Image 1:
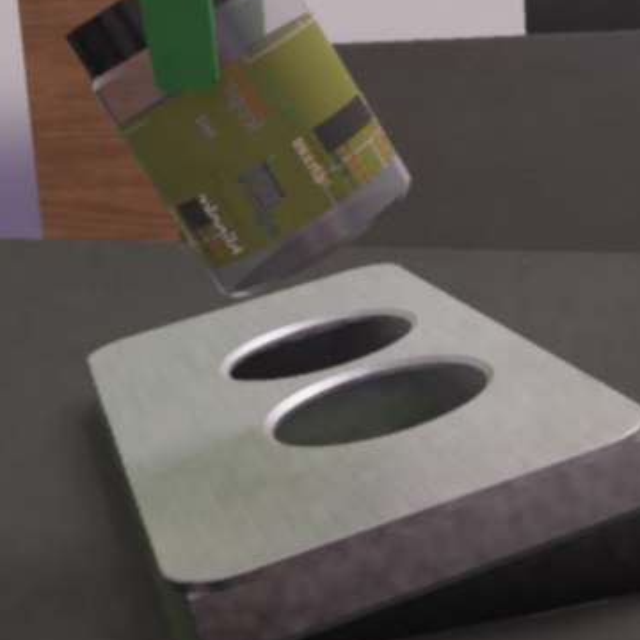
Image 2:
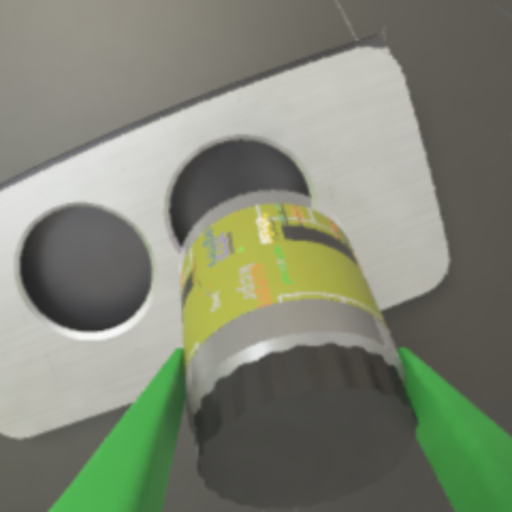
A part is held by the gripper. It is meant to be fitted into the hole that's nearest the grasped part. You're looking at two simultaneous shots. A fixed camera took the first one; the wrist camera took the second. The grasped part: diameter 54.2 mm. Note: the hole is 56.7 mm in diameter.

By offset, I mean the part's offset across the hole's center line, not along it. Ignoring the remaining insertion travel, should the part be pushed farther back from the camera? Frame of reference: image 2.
No.
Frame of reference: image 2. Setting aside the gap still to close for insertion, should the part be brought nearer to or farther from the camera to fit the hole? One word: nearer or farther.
nearer
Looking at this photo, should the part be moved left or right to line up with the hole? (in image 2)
It should be moved left.
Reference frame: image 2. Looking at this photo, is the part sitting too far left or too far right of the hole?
It's sitting too far right.
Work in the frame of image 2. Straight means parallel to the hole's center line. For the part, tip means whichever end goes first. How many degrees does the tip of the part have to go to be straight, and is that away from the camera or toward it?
17°, away from the camera
